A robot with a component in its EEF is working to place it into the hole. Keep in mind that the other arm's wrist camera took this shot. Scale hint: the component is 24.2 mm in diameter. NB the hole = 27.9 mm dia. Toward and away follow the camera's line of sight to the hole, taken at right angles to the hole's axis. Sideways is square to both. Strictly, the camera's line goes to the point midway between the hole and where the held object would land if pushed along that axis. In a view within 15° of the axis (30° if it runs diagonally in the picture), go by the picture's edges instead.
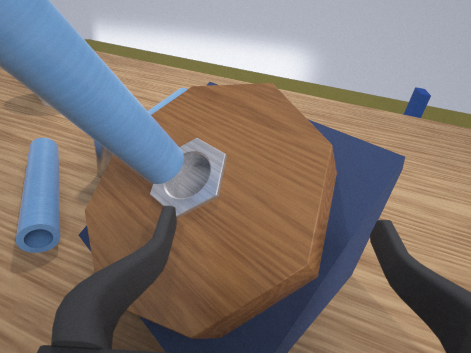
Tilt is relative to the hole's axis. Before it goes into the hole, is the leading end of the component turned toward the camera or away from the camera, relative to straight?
away
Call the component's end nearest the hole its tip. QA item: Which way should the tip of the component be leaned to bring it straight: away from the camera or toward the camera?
The tip should be leaned 3° toward the camera.
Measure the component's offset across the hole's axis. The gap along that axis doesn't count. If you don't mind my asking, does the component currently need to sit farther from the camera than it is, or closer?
closer
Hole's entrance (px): (186, 174)
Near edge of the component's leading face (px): (175, 175)
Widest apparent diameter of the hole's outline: 51 px
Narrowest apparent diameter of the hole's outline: 38 px
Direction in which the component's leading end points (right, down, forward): [0.31, 0.45, 0.84]
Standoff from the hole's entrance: 11 mm
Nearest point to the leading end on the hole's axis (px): (176, 164)
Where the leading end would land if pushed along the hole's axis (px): (173, 172)
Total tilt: 4°
